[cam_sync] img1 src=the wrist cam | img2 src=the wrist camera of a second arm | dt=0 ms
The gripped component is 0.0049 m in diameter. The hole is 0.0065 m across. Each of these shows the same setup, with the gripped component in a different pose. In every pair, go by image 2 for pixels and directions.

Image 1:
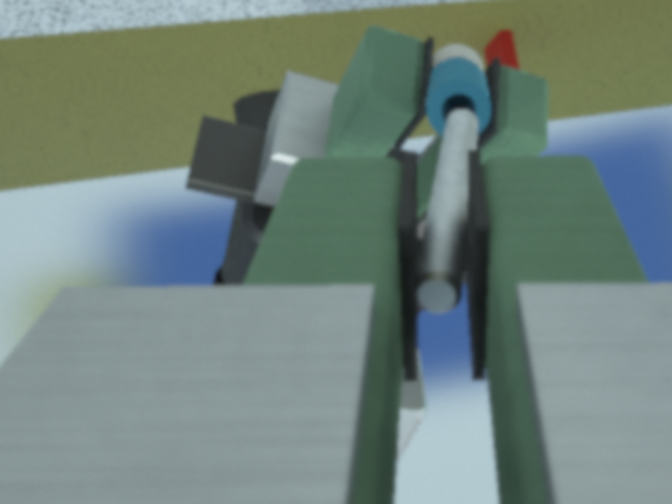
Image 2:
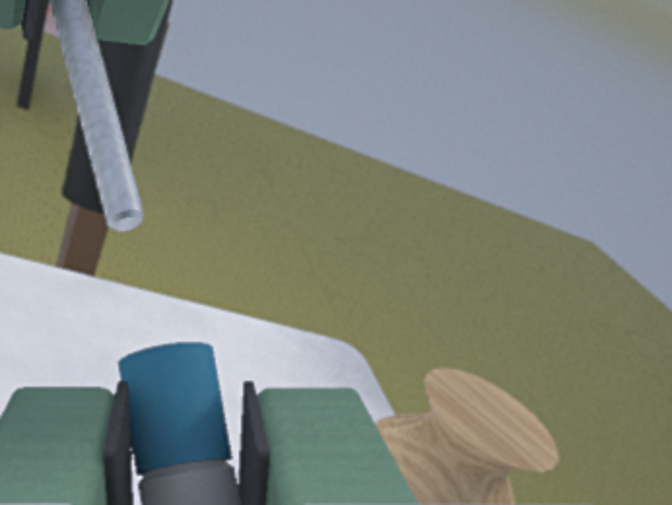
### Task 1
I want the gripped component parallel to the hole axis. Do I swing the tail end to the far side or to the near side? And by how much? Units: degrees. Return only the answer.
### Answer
0 deg
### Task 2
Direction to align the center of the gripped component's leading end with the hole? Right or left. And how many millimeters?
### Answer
2.0 mm right
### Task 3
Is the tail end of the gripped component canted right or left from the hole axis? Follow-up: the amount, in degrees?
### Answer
5 deg left
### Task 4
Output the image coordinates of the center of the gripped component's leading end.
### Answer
[127, 224]

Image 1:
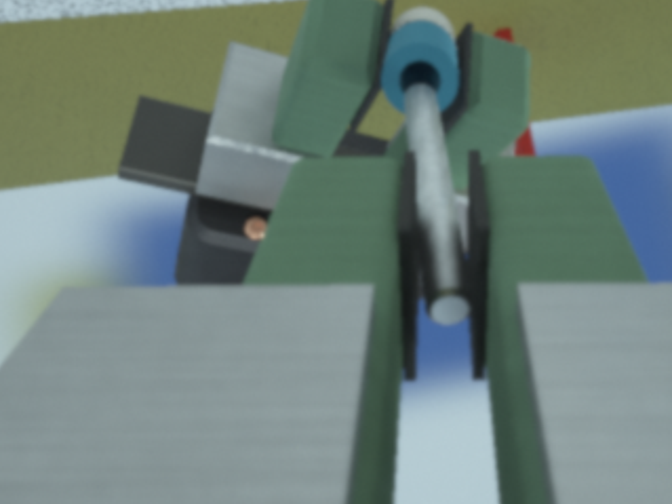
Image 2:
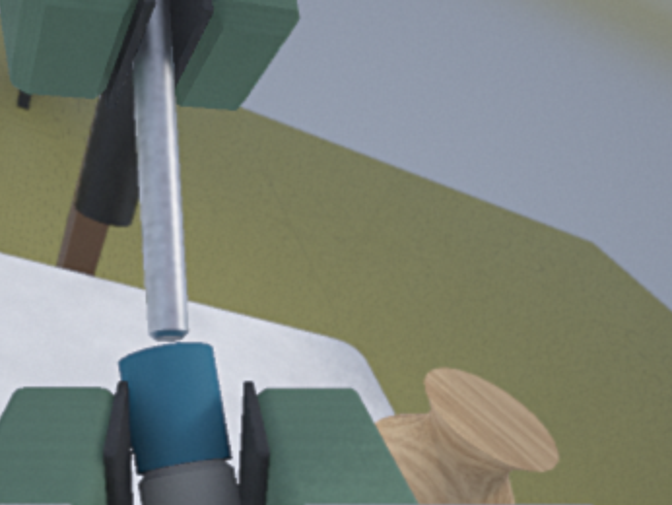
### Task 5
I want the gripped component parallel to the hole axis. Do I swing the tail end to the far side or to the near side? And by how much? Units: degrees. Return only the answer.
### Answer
4 deg to the far side
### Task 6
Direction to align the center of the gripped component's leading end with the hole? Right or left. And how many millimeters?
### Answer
0.7 mm left
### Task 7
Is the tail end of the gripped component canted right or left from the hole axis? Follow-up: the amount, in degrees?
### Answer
6 deg right
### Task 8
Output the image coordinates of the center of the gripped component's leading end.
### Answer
[168, 339]

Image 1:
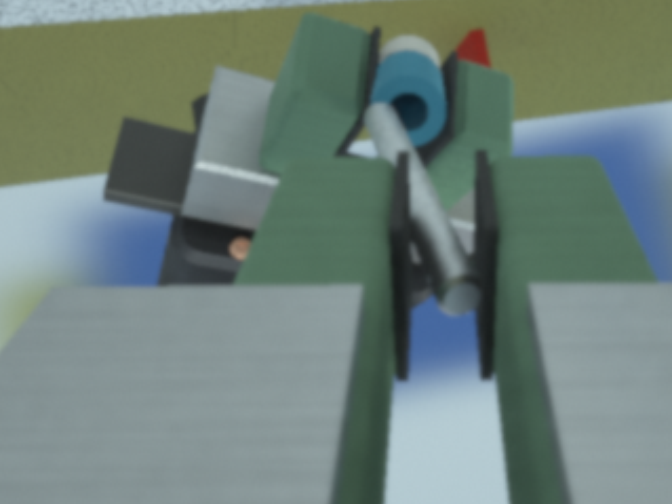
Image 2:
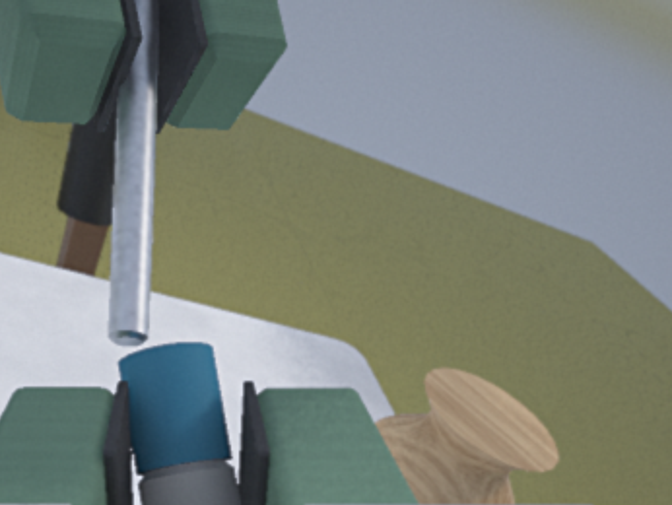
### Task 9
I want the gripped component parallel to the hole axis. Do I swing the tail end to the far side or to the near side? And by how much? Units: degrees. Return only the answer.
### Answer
3 deg to the near side
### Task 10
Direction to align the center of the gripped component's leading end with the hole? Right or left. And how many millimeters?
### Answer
4.2 mm right
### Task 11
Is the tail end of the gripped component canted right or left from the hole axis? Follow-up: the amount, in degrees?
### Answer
11 deg right
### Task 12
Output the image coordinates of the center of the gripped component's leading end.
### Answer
[128, 342]

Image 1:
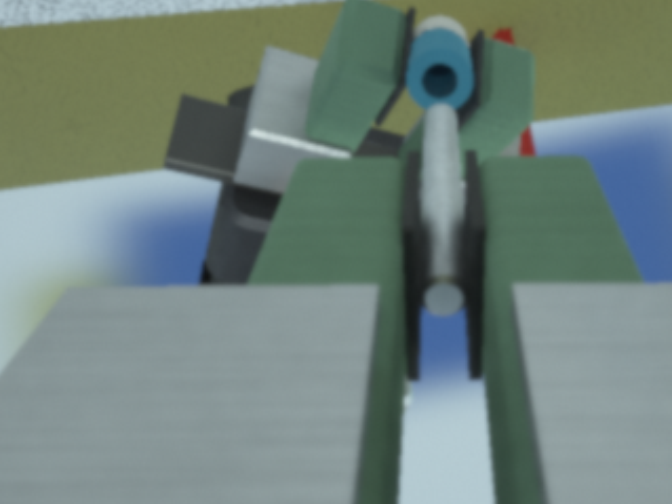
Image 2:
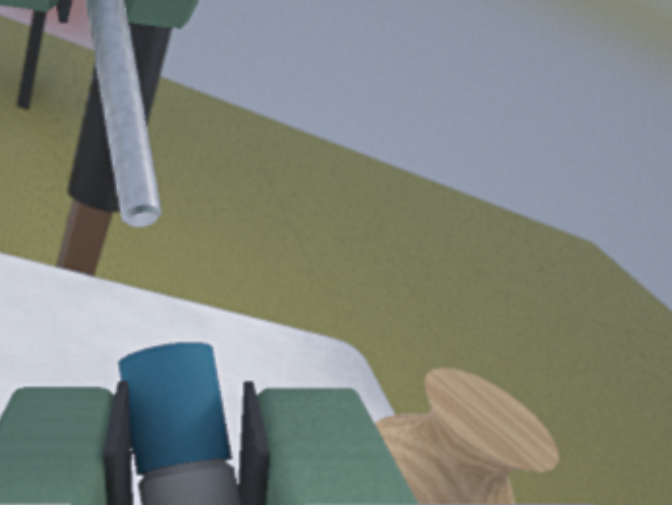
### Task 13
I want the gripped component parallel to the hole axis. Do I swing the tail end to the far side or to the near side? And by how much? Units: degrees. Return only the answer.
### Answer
0 deg
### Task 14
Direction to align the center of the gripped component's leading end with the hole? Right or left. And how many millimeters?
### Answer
0.0 mm
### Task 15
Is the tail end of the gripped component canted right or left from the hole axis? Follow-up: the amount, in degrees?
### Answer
0 deg
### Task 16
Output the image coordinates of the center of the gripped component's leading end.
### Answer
[142, 219]

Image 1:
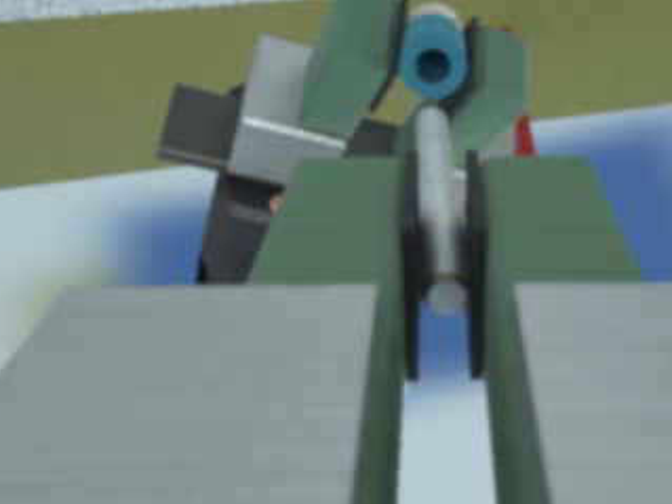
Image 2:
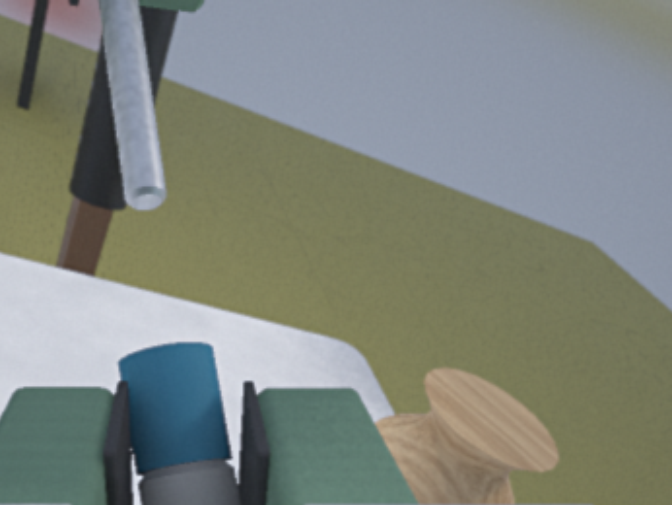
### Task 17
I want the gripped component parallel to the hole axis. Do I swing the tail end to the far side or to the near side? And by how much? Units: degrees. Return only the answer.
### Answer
2 deg to the near side
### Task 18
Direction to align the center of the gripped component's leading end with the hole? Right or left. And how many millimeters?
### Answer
0.9 mm left
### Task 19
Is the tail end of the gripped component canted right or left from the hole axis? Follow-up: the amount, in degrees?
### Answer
2 deg right
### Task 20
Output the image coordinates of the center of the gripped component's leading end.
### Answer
[146, 202]
